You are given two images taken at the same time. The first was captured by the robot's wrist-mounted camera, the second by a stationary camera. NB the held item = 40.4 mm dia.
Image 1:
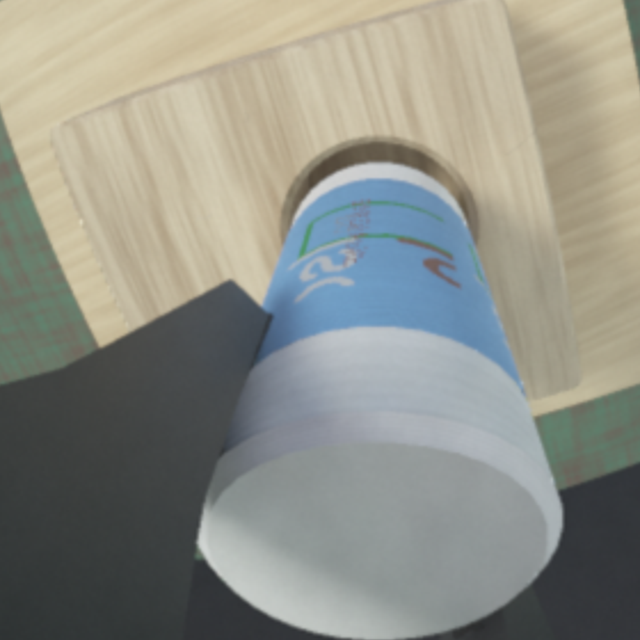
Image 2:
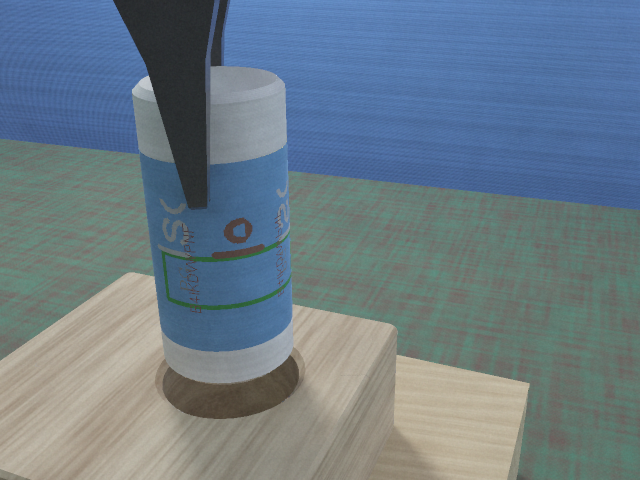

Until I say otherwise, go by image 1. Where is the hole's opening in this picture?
(379, 233)
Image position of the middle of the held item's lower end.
(379, 246)
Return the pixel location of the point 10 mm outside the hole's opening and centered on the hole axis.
(379, 250)
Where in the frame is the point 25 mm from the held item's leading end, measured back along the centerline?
(379, 299)
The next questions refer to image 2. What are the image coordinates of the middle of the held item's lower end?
(229, 349)
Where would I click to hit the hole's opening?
(231, 370)
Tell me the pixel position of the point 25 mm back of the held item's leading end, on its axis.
(224, 279)
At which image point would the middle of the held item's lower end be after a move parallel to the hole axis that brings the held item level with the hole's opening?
(231, 370)
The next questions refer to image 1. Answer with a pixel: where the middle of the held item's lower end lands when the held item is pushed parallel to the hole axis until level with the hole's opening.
(379, 233)
